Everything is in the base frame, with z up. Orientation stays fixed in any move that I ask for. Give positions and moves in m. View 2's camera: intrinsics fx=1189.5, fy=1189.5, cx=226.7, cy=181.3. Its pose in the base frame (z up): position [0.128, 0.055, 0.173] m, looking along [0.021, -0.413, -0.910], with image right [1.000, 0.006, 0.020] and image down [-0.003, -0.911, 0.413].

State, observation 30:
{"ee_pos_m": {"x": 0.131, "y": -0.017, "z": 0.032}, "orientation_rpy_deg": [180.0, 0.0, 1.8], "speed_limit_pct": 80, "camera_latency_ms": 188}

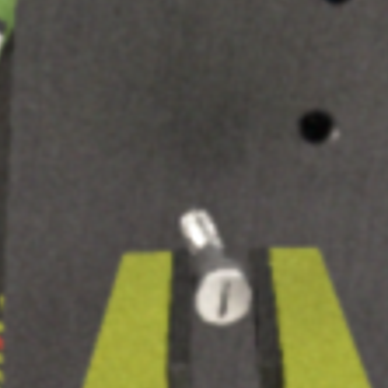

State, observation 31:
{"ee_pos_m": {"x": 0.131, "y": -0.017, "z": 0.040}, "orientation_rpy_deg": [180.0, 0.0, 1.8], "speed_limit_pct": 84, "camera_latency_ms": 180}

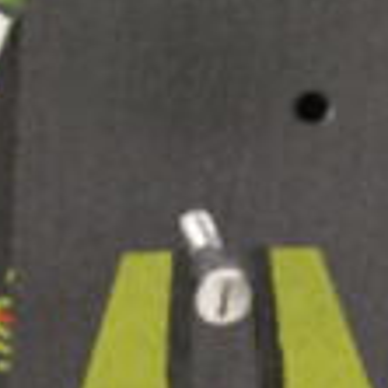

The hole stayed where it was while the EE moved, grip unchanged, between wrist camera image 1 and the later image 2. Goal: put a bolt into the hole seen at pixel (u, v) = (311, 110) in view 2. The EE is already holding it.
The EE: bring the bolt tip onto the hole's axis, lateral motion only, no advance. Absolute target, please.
{"x": 0.148, "y": -0.007, "z": 0.040}
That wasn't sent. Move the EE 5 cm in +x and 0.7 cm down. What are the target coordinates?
{"x": 0.181, "y": -0.017, "z": 0.033}
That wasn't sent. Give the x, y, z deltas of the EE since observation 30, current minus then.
{"x": 0.000, "y": 0.000, "z": 0.008}
